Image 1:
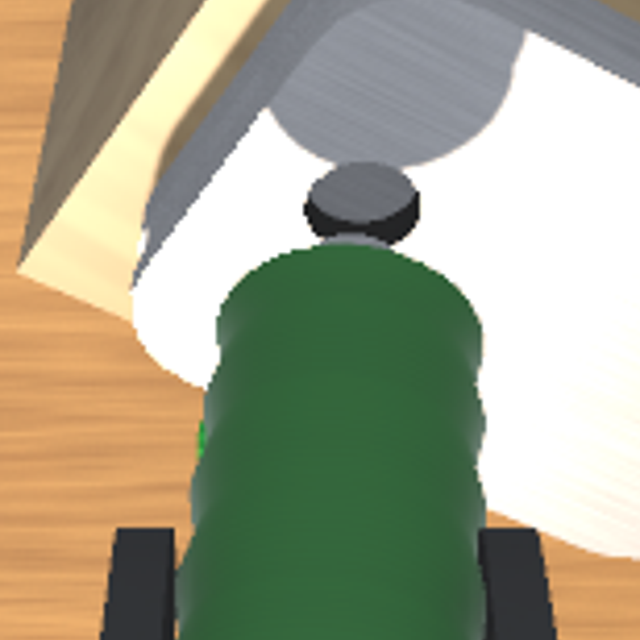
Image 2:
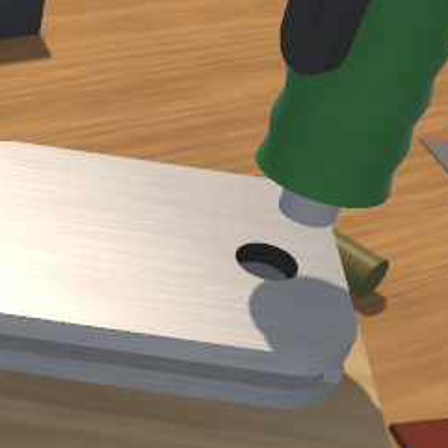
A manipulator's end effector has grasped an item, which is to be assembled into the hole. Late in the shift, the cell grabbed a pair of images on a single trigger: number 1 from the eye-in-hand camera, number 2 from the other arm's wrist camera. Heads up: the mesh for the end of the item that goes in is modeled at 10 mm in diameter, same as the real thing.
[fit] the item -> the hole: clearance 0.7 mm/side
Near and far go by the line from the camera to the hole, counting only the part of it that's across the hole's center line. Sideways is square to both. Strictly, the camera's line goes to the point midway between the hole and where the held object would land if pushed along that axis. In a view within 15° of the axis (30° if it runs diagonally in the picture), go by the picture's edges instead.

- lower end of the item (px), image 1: x=354, y=273
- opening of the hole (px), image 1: x=363, y=208
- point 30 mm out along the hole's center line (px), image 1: x=374, y=460
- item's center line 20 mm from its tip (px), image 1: x=340, y=462
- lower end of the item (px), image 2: x=306, y=213
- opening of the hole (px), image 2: x=266, y=261
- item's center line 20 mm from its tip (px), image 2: x=349, y=104
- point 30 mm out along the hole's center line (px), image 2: x=320, y=112
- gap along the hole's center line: 12.5 mm
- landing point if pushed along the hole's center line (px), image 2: x=284, y=271
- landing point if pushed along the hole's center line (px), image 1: x=350, y=179
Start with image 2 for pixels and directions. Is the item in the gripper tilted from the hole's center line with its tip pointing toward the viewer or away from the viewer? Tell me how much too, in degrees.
5 degrees toward
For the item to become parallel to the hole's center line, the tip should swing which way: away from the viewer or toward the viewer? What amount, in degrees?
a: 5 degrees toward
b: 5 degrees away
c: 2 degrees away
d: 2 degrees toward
b
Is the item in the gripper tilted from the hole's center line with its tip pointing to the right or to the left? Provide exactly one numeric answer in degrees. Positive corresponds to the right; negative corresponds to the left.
-1
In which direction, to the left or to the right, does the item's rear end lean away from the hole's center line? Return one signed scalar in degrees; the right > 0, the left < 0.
1
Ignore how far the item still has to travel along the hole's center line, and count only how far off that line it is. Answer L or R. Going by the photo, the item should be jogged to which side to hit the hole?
L
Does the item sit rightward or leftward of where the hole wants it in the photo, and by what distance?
Rightward, 3.5 mm
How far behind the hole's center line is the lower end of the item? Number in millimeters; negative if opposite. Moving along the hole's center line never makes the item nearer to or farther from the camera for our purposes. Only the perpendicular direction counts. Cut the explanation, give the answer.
-1.4
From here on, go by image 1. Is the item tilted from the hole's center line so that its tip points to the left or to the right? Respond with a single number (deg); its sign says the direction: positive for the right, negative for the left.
5
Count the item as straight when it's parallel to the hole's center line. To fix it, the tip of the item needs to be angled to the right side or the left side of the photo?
It needs to be angled to the left side.
